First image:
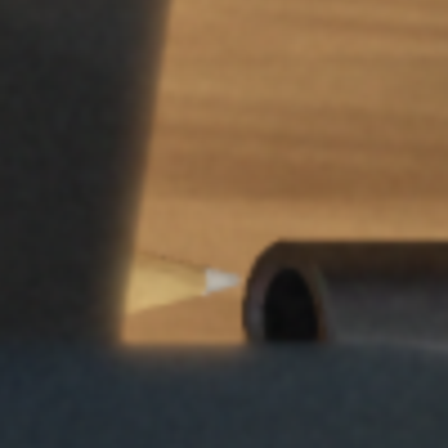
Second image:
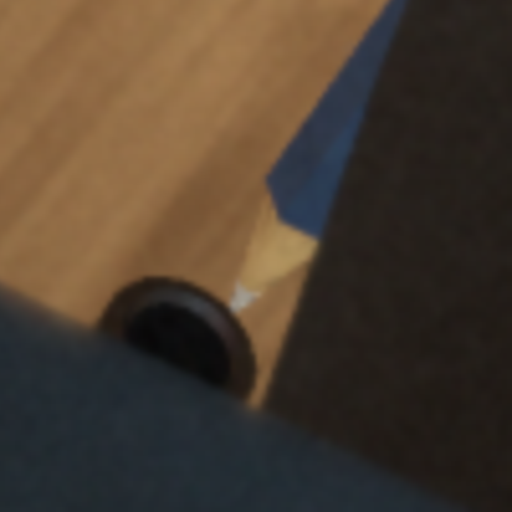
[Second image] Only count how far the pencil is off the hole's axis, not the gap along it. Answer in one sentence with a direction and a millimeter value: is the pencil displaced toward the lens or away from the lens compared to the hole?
It is displaced 3.4 mm away from the lens.
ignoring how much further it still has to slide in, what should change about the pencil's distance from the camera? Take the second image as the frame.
make it closer
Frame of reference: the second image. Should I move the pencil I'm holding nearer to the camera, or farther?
I should move it nearer.
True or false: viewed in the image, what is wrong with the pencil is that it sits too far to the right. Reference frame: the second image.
True
